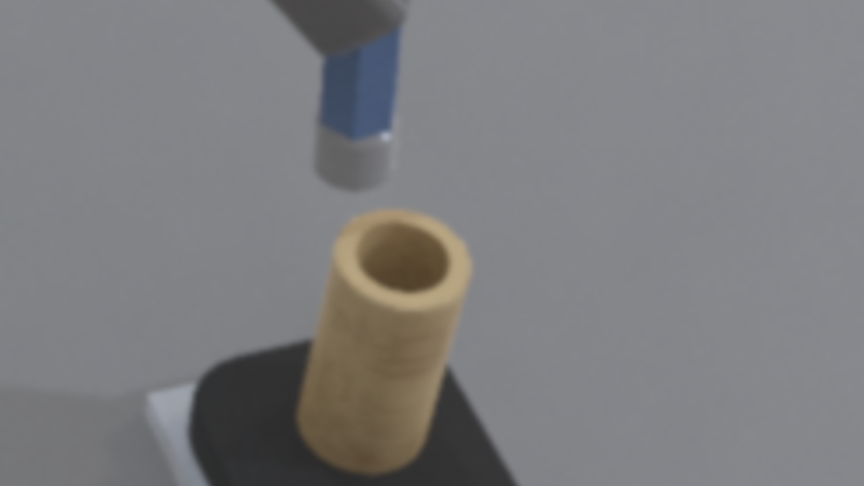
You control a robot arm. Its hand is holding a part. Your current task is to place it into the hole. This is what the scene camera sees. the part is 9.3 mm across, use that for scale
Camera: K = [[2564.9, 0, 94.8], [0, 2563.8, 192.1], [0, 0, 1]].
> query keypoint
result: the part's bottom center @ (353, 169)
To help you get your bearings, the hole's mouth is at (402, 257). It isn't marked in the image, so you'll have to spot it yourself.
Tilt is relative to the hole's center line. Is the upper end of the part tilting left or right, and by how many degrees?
Left, 6 degrees
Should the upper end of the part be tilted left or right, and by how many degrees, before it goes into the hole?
Right, 6 degrees
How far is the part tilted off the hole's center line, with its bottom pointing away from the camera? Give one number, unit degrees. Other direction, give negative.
-1
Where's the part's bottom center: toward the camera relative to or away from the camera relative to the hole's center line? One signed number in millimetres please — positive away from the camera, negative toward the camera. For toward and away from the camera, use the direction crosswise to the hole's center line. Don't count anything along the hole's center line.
-14.4
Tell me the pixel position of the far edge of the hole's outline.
(410, 224)
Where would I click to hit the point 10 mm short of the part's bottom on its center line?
(357, 104)
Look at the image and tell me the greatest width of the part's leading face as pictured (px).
64
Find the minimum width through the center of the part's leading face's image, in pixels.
43
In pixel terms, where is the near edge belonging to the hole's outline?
(395, 291)
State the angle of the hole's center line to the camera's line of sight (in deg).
44
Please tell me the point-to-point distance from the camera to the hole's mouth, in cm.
32.2 cm
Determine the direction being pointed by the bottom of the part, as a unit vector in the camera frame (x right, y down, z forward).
[0.02, 0.72, 0.69]
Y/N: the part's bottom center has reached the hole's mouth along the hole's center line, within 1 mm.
no
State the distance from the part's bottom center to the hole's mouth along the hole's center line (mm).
27.1
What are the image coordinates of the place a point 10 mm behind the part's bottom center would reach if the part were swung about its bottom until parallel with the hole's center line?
(367, 106)
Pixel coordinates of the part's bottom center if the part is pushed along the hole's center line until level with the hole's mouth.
(318, 325)
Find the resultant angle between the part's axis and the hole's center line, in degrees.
6
